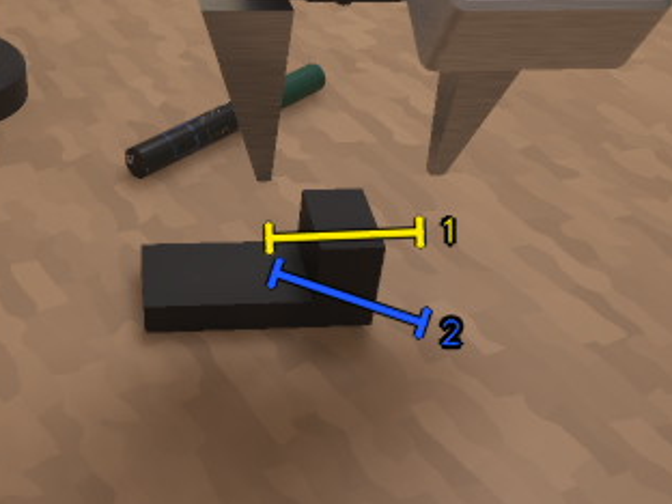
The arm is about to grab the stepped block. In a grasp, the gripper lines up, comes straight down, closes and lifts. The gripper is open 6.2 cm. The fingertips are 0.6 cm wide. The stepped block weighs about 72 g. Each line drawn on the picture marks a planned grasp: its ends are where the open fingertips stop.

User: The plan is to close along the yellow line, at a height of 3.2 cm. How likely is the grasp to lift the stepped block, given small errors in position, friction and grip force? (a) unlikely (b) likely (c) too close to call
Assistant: b
